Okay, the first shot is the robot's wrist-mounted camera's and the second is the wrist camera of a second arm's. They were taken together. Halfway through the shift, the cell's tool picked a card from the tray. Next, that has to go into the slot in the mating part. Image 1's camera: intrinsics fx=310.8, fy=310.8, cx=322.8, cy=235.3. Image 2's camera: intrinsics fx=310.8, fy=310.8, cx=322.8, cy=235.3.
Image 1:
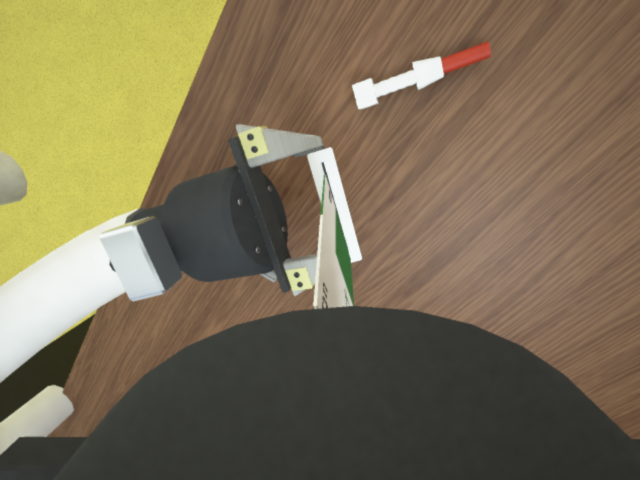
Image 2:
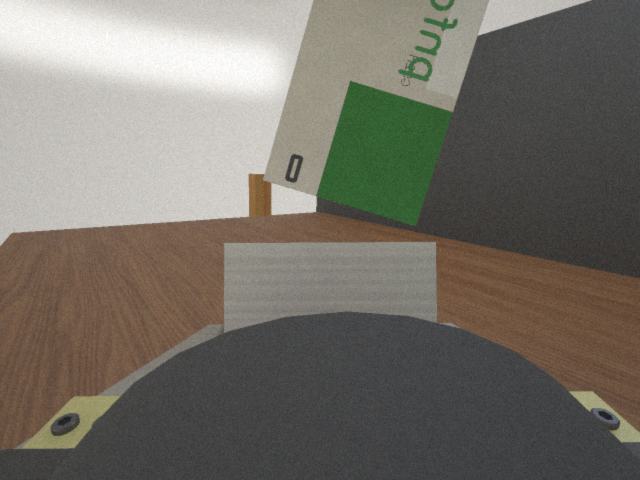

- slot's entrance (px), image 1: (335, 209)
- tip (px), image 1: (338, 220)
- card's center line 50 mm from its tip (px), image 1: (339, 284)
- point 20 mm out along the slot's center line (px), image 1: (336, 217)
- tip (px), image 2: (339, 203)
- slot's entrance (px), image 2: (329, 242)
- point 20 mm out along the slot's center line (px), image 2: (329, 183)
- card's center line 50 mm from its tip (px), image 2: (383, 56)
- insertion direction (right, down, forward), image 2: [0.01, 1.00, -0.03]
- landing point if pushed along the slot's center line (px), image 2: (339, 242)
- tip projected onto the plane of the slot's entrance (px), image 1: (337, 214)
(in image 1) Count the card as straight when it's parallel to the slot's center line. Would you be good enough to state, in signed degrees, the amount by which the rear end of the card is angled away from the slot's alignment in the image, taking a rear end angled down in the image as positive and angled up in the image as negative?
+18°
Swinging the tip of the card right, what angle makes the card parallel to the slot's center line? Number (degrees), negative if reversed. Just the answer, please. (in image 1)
-1
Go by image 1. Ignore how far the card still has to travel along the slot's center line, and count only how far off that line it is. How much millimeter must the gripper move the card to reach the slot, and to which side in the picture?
1.1 mm to the left
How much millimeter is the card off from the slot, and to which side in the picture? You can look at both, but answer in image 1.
1.1 mm to the right
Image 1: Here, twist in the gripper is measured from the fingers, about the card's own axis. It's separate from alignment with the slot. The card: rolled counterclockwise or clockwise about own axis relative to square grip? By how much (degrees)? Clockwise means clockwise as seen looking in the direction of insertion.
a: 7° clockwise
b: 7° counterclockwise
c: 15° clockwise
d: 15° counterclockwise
d
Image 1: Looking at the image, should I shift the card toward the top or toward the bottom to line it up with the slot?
Shift it toward the top of the image.
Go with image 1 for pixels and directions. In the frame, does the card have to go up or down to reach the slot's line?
It has to go up in the frame.
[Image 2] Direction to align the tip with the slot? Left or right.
left
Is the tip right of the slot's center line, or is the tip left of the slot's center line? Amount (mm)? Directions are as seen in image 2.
right, 3.4 mm
